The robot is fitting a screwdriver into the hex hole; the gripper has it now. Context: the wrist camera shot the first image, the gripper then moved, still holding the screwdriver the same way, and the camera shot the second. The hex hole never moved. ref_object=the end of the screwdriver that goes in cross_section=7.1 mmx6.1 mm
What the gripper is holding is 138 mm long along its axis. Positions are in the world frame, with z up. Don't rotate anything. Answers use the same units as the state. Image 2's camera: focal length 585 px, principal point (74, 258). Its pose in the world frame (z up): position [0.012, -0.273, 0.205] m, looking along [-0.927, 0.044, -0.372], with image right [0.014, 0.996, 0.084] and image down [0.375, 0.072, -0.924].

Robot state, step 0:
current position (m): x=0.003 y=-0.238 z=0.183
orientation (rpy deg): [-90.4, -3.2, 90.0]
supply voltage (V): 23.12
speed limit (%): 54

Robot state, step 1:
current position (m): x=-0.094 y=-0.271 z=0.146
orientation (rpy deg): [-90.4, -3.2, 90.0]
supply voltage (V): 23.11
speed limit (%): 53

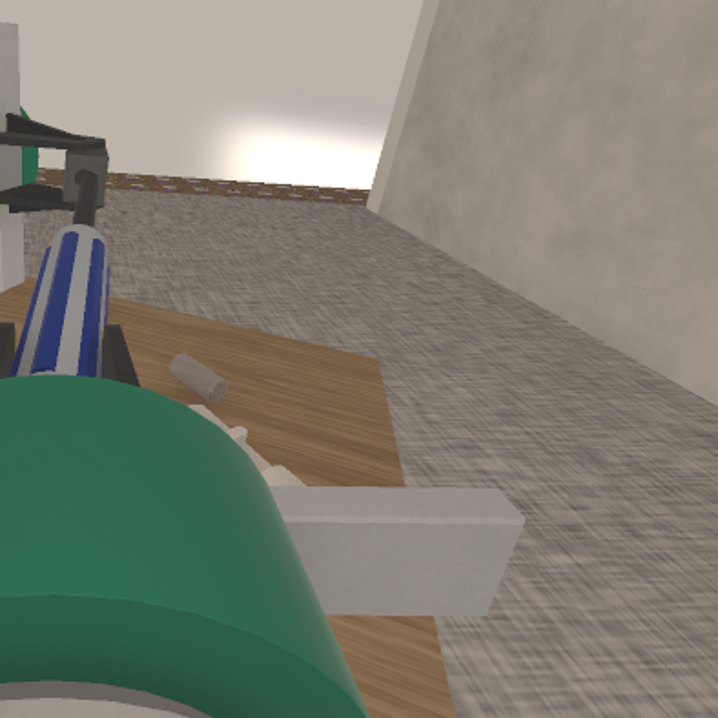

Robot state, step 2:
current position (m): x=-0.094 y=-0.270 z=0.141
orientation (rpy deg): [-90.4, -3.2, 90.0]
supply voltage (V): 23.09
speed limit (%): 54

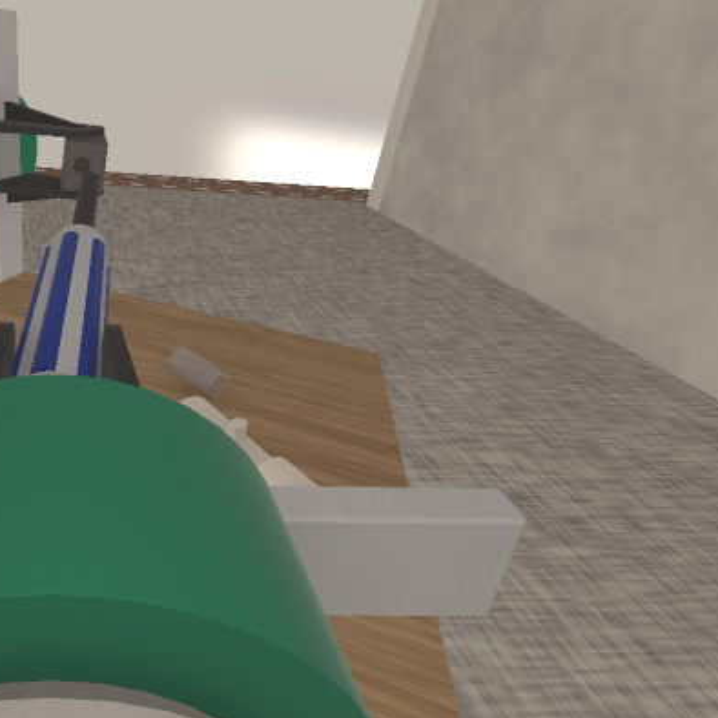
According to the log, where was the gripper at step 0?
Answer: x=0.003 y=-0.238 z=0.183
